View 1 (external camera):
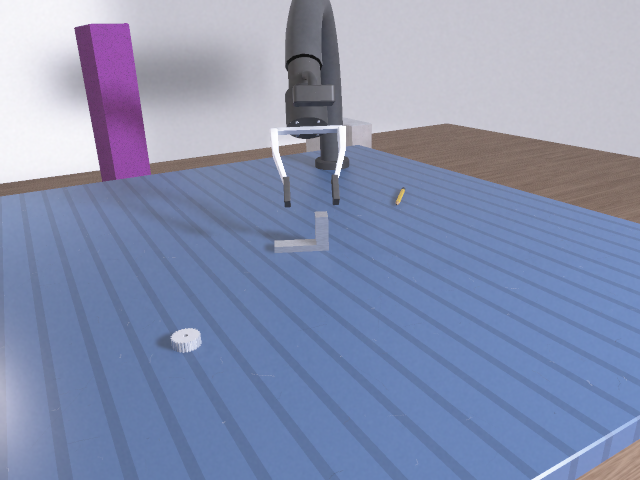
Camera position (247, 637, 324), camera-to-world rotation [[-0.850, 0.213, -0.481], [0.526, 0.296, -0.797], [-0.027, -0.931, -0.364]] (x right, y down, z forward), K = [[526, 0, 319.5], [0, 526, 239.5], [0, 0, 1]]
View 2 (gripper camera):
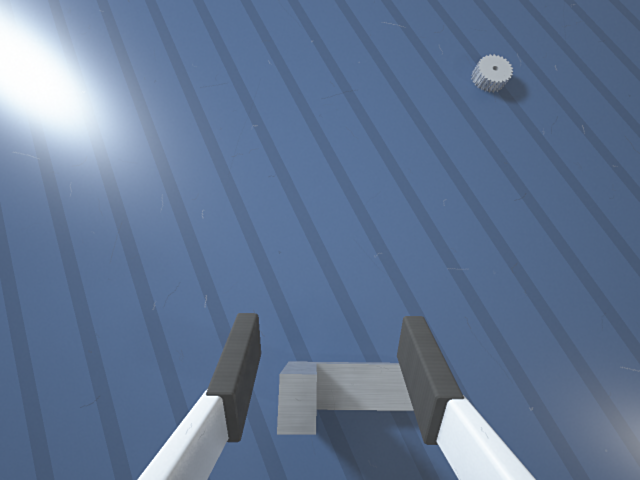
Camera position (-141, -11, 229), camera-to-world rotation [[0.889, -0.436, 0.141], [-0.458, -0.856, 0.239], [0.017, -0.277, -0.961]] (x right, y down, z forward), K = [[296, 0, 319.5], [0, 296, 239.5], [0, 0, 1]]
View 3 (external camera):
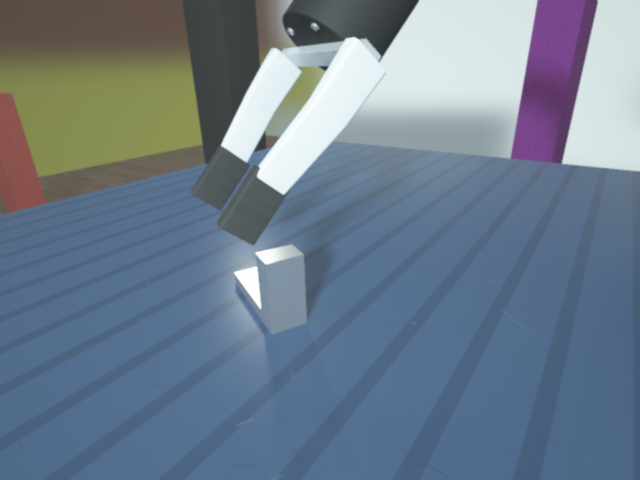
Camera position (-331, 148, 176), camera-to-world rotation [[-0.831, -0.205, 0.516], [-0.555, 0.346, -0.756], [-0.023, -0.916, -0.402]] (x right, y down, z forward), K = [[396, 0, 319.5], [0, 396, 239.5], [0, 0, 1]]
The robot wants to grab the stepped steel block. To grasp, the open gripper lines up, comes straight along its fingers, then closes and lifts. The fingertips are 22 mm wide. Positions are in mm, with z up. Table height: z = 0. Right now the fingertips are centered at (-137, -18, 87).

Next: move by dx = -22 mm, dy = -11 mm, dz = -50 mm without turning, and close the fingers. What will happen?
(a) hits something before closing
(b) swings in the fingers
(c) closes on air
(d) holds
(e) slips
d
